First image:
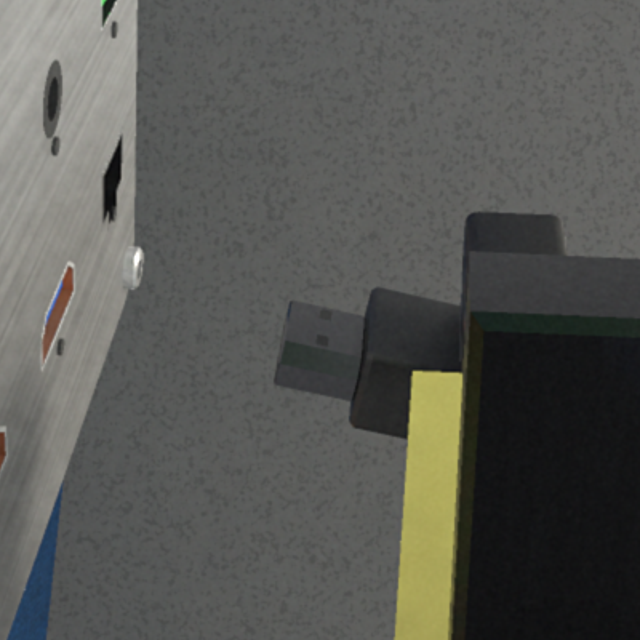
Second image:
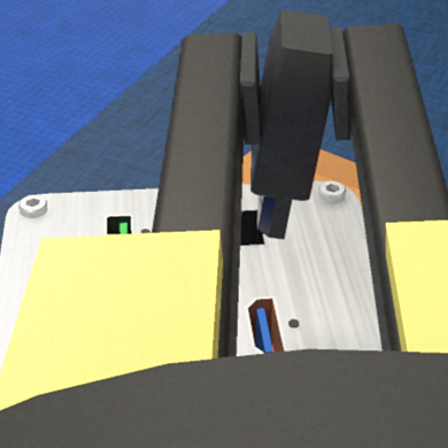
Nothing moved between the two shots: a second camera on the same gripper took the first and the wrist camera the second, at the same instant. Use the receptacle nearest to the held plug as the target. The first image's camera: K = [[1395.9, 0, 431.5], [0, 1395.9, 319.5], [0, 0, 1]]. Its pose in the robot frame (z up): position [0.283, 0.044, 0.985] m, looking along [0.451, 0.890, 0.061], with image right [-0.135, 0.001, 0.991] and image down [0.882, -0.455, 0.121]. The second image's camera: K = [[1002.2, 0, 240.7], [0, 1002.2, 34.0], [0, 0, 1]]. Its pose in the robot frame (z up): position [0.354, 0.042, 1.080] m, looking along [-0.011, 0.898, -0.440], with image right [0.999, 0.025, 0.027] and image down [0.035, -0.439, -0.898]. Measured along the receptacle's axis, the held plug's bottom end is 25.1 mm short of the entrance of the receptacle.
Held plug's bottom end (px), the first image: [282, 336]
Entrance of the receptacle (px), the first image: [57, 308]
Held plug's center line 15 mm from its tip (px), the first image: [412, 365]
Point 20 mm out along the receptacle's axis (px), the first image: [237, 330]
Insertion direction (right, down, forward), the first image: [-0.99, -0.12, -0.06]
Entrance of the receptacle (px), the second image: [264, 326]
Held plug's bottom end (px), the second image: [270, 213]
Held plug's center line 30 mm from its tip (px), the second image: [300, 58]
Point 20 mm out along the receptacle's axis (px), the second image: [269, 237]
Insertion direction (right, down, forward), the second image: [-0.03, 0.90, 0.44]
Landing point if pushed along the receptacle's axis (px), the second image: [265, 326]
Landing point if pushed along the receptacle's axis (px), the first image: [57, 309]

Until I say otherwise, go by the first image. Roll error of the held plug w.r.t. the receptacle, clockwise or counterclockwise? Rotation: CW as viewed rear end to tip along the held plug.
Clockwise

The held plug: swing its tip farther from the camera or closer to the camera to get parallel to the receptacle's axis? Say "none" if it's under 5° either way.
none

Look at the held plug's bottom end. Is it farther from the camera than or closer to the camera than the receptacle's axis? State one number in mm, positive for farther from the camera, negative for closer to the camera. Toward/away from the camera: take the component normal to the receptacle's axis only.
-0.1

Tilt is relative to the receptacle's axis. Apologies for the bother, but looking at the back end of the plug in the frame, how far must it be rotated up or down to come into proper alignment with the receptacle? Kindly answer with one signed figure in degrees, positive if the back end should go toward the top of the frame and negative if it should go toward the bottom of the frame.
+6°

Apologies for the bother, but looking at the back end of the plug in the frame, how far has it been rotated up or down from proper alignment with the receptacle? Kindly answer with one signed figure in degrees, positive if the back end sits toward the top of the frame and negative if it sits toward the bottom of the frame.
-6°
